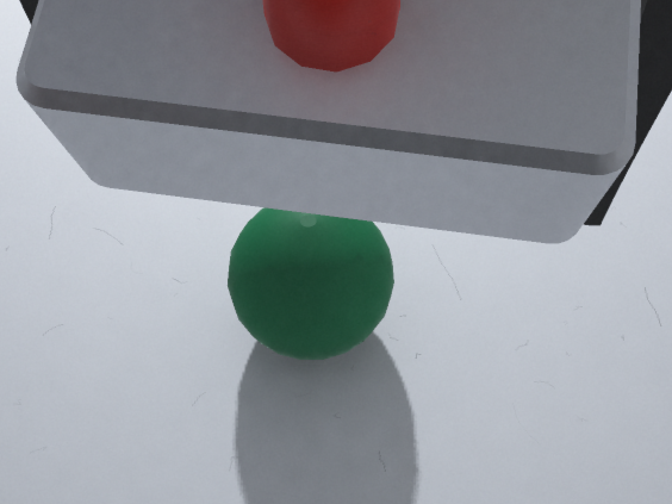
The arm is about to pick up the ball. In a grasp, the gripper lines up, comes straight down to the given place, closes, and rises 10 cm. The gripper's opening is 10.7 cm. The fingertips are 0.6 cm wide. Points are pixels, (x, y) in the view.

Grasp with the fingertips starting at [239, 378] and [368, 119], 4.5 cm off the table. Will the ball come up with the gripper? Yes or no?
No
